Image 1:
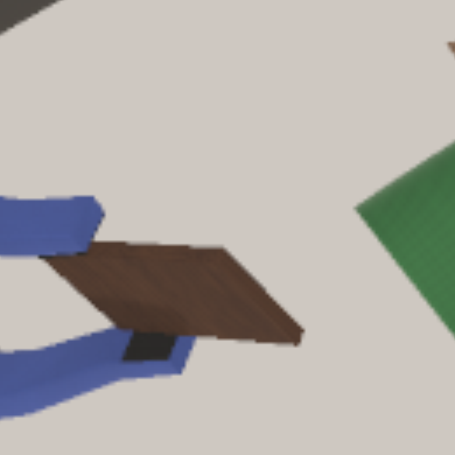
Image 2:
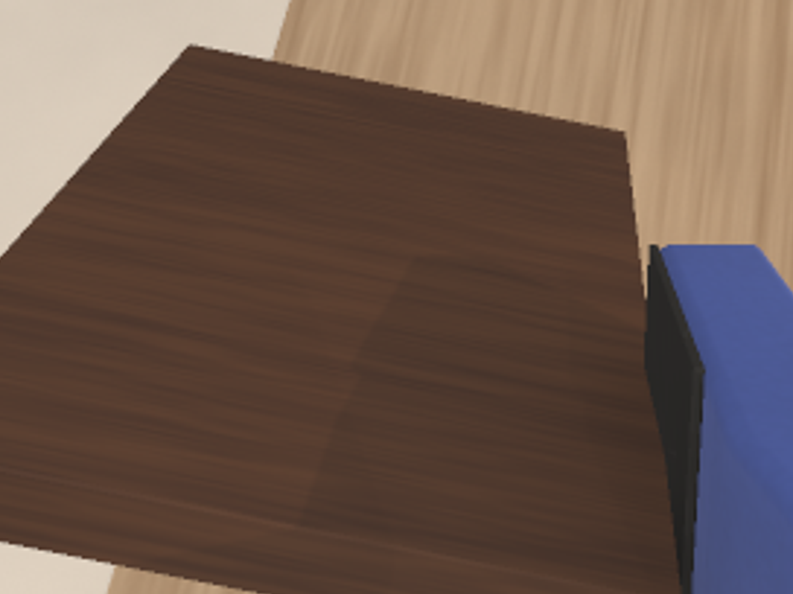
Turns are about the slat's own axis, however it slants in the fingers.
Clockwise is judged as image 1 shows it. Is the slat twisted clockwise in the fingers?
no
